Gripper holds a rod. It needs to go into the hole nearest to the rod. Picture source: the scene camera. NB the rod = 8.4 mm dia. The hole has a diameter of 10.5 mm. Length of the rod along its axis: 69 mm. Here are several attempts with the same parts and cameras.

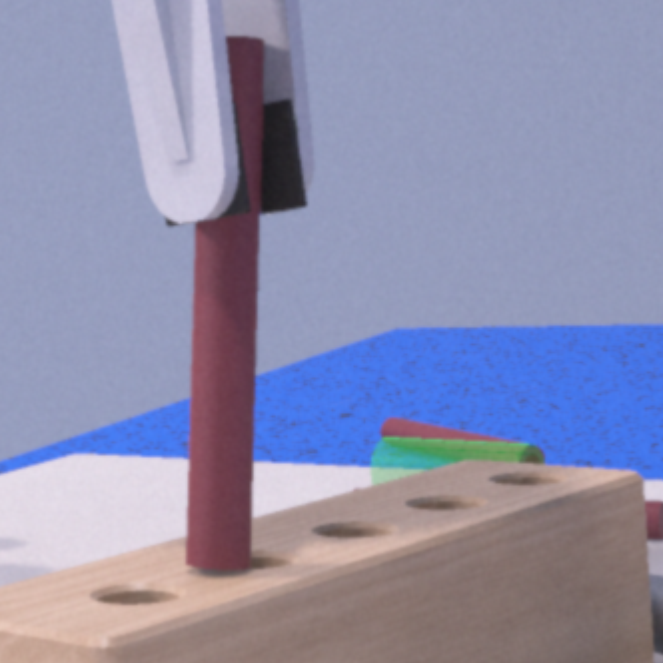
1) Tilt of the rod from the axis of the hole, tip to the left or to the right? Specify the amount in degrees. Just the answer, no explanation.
left, 5 deg
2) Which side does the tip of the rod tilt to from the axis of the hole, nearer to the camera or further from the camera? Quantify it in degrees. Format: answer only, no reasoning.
nearer, 6 deg
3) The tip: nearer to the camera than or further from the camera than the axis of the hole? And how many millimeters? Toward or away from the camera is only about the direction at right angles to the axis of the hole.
nearer, 7 mm
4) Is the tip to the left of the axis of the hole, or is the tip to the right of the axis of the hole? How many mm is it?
left, 5 mm
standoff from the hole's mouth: 1 mm

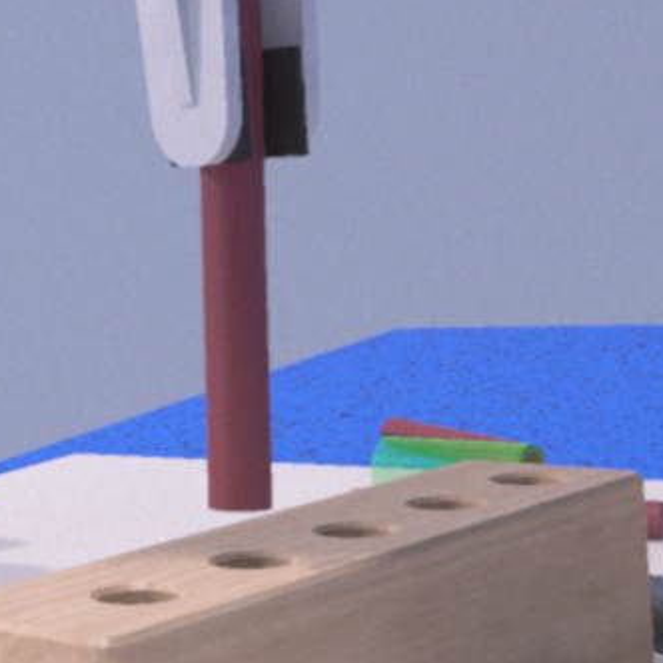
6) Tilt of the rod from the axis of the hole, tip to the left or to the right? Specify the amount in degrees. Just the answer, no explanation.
left, 2 deg
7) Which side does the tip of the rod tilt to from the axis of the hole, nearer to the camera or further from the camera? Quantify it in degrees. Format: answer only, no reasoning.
nearer, 3 deg
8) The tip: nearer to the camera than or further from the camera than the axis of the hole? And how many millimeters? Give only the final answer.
nearer, 4 mm
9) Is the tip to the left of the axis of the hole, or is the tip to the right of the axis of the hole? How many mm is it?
left, 1 mm
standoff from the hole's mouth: 8 mm

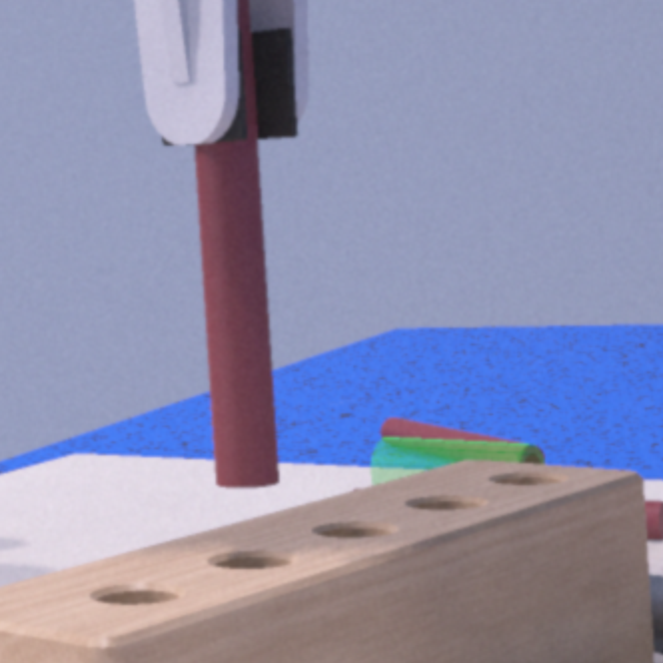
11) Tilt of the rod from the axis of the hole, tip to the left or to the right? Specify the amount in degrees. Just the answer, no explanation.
0 deg
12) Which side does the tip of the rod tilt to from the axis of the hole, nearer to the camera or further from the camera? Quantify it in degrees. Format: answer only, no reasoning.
0 deg
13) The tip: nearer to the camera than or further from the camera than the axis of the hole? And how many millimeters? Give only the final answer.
0 mm
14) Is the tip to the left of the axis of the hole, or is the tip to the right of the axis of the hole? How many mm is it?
0 mm
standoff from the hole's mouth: 10 mm

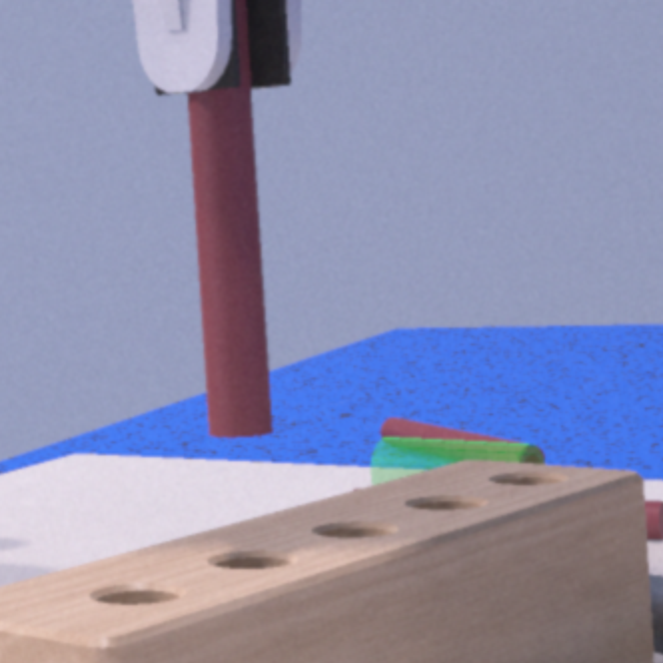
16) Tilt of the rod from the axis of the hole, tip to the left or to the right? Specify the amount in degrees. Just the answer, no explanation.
0 deg
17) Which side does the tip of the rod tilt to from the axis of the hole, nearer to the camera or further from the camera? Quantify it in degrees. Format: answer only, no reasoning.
0 deg
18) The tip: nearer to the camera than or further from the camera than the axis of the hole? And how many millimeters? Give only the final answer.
nearer, 1 mm
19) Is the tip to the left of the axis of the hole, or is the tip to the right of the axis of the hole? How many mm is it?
0 mm
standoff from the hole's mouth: 17 mm

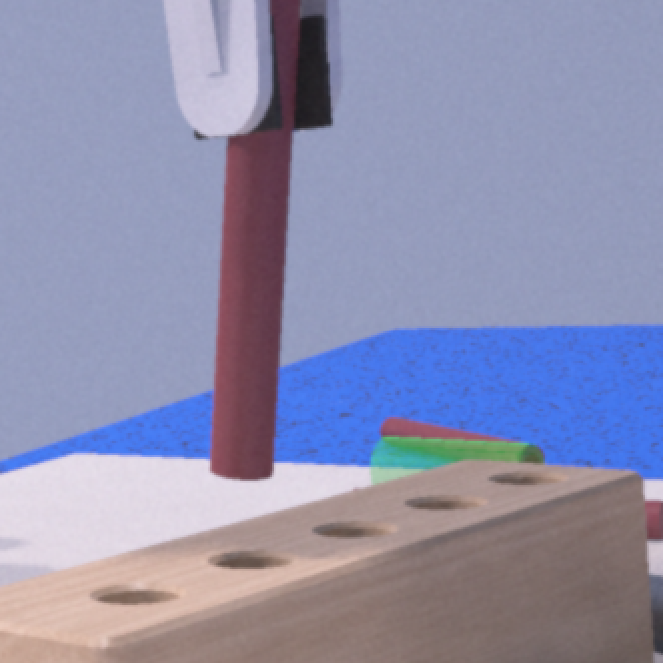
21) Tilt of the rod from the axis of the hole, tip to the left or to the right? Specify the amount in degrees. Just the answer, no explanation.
left, 7 deg
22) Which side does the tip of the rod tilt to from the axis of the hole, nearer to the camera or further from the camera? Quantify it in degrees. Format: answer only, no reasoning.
further, 7 deg
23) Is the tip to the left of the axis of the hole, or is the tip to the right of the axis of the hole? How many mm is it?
left, 1 mm
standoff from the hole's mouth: 12 mm

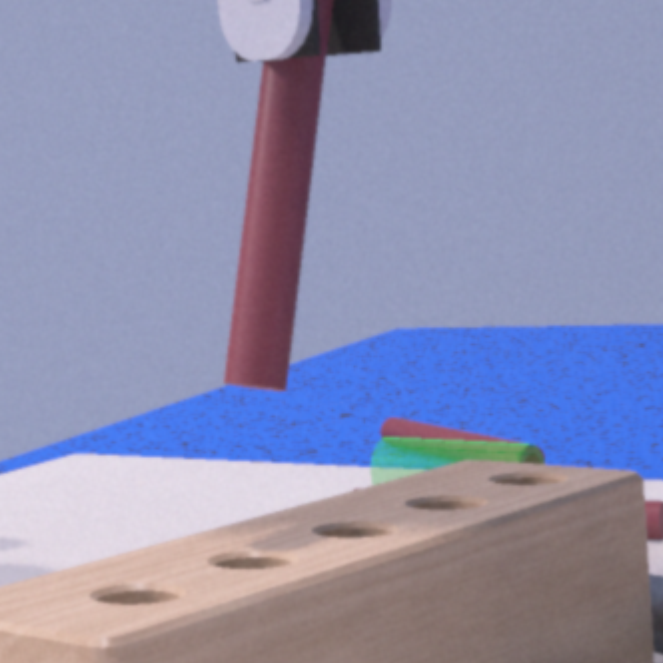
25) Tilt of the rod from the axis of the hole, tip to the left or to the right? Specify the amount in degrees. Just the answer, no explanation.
left, 10 deg
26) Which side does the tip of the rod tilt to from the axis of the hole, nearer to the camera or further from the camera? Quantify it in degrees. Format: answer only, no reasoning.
nearer, 10 deg
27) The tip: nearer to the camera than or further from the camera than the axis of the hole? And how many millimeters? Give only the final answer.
further, 4 mm
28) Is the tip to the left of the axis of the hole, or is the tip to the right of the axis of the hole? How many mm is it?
right, 2 mm
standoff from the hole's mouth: 23 mm

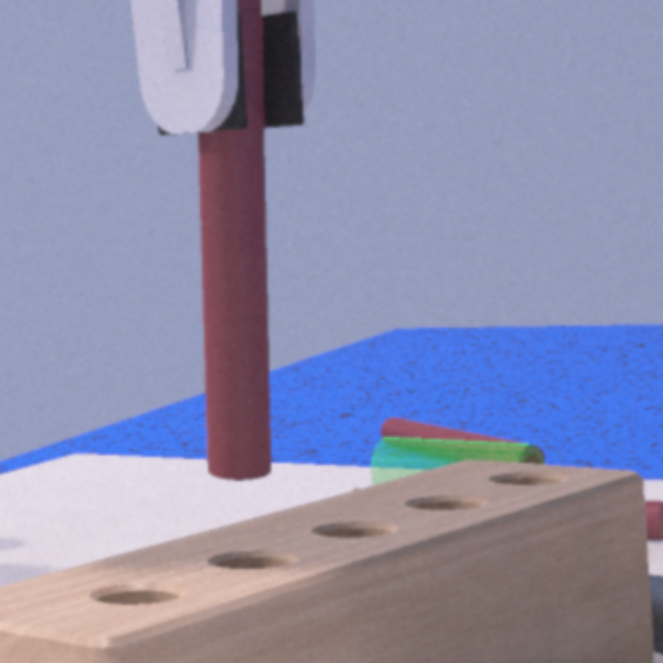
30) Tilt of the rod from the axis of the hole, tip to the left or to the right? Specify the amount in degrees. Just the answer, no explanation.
left, 2 deg
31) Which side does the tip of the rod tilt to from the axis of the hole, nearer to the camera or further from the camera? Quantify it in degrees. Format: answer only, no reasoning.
further, 10 deg
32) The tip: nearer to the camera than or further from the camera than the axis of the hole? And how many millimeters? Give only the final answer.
nearer, 3 mm
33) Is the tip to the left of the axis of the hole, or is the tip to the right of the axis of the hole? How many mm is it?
left, 1 mm
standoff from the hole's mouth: 12 mm

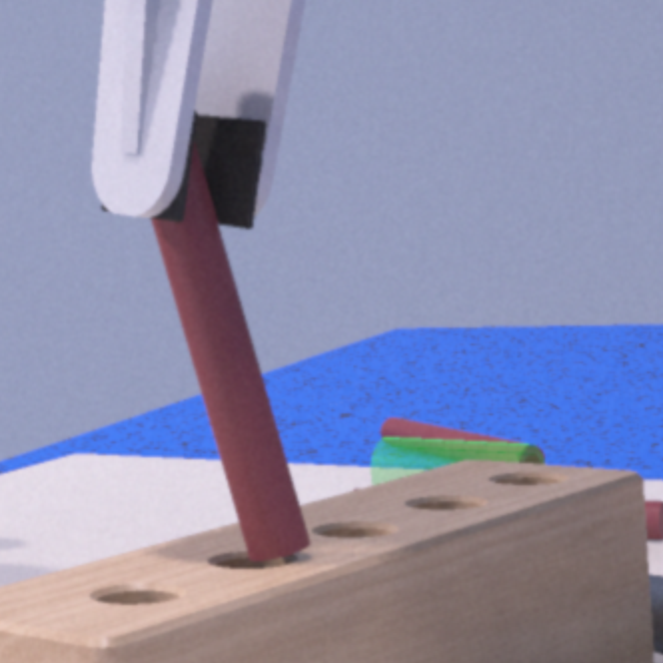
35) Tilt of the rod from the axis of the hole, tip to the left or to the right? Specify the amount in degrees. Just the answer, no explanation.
right, 12 deg
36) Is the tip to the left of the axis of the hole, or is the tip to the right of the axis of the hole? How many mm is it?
right, 4 mm
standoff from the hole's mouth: 1 mm
